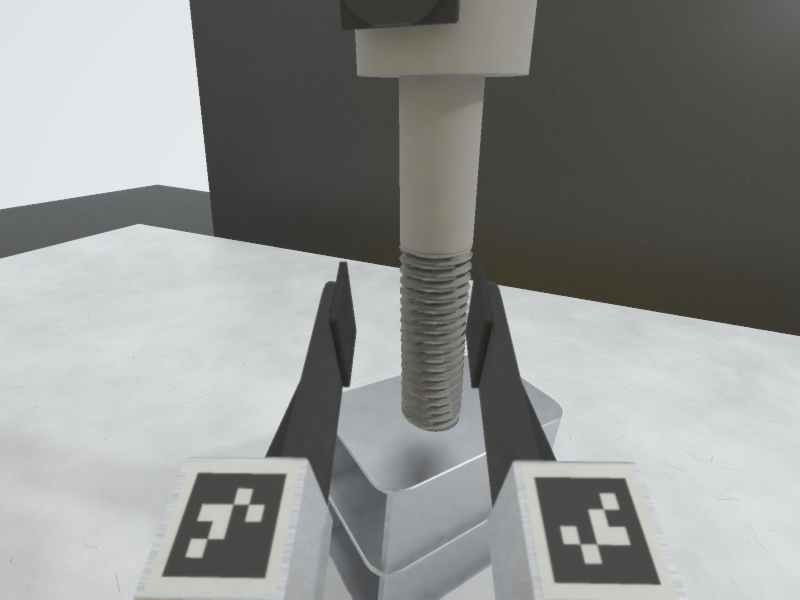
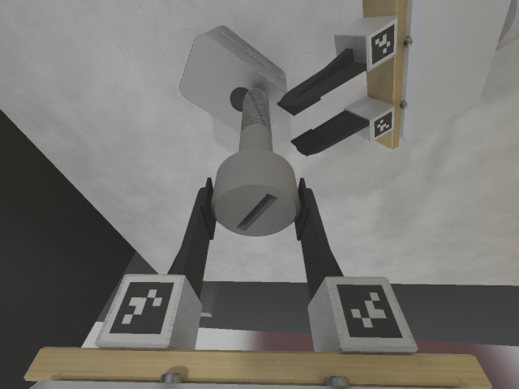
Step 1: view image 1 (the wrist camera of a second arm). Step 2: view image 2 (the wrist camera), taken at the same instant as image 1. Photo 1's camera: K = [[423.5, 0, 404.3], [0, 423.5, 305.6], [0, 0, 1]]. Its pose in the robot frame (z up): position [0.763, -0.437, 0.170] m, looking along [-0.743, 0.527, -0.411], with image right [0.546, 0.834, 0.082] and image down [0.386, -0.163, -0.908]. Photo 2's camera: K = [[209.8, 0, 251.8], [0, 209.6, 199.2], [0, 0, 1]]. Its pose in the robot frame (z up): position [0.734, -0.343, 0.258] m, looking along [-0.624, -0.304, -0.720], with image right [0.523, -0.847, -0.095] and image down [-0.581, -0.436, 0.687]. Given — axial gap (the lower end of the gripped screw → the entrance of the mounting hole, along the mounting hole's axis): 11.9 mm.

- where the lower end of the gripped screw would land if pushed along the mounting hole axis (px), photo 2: [257, 96]
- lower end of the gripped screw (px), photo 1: [430, 410]
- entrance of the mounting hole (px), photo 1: [431, 412]
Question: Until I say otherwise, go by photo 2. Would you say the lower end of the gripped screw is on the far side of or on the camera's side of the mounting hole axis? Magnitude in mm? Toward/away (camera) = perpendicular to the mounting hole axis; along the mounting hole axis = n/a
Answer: camera's side, 7.7 mm
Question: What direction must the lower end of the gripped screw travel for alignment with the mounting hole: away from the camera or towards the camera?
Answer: away
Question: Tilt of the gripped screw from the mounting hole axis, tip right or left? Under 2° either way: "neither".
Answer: left
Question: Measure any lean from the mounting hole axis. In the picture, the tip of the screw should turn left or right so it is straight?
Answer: right
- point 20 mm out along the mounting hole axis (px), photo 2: [238, 108]
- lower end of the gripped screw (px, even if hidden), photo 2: [256, 100]
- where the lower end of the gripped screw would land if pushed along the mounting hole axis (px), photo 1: [427, 438]
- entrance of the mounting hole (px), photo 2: [241, 99]
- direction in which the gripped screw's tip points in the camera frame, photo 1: [0.00, 0.89, 0.46]
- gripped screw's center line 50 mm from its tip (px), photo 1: [435, 269]
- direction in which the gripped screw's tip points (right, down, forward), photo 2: [0.01, -0.73, 0.68]
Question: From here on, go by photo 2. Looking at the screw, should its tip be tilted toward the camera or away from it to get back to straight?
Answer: away
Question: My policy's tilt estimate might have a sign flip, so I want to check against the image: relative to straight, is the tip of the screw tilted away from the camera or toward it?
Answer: The tip is tilted toward the camera.
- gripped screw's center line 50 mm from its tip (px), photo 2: [255, 132]
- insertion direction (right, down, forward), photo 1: [-0.08, 0.91, 0.41]
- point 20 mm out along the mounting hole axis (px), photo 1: [438, 367]
